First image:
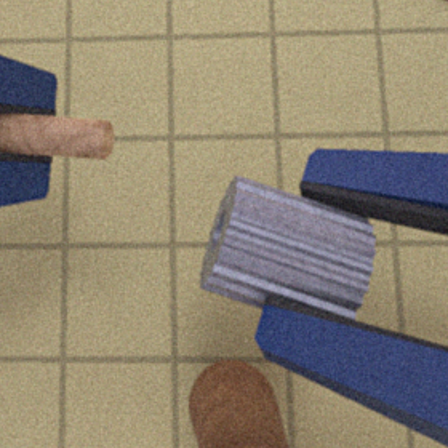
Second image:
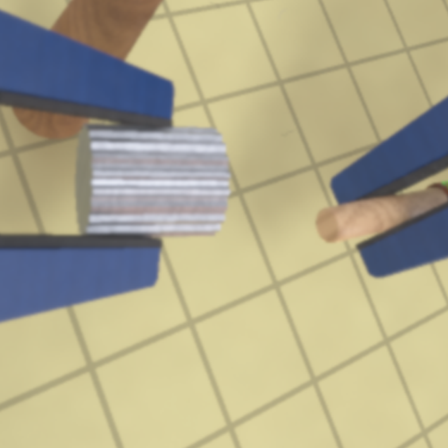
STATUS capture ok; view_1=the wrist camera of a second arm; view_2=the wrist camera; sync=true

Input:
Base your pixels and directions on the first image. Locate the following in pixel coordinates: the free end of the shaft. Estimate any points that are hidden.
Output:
(108, 140)

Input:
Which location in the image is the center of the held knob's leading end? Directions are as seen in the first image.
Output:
(218, 231)

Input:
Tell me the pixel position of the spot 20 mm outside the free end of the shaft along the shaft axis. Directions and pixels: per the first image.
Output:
(223, 148)

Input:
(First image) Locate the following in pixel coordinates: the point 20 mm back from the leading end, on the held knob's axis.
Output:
(329, 268)

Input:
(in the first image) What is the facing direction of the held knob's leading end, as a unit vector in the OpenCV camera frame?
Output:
[-0.95, -0.32, 0.02]

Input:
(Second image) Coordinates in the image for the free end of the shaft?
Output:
(327, 225)

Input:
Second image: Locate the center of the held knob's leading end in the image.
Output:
(211, 181)

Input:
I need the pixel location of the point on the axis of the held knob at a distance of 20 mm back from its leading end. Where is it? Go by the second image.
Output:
(103, 180)

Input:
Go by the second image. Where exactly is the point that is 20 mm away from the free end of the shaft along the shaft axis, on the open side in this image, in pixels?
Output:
(250, 242)

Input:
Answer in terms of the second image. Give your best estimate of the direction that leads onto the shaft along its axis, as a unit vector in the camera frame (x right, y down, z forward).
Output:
[0.73, -0.08, 0.68]

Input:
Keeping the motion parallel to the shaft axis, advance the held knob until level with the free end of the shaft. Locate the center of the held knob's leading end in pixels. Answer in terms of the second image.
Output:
(285, 171)

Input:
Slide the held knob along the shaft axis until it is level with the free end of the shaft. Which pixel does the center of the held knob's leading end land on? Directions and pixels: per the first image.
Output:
(111, 219)

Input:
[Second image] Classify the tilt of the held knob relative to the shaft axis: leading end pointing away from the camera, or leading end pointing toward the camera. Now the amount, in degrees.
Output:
toward, 20°

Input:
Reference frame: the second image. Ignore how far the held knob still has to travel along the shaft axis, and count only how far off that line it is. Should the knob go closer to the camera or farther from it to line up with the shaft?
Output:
Closer

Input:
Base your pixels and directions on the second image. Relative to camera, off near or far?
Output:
Far

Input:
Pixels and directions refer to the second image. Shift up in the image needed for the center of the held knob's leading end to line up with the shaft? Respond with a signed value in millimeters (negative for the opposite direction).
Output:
-11.9

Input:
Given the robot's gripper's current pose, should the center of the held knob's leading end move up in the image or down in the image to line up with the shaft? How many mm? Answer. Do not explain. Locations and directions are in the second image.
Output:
down, 11.9 mm

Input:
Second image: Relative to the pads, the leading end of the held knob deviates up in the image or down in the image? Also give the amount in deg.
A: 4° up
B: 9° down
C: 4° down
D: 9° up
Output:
A
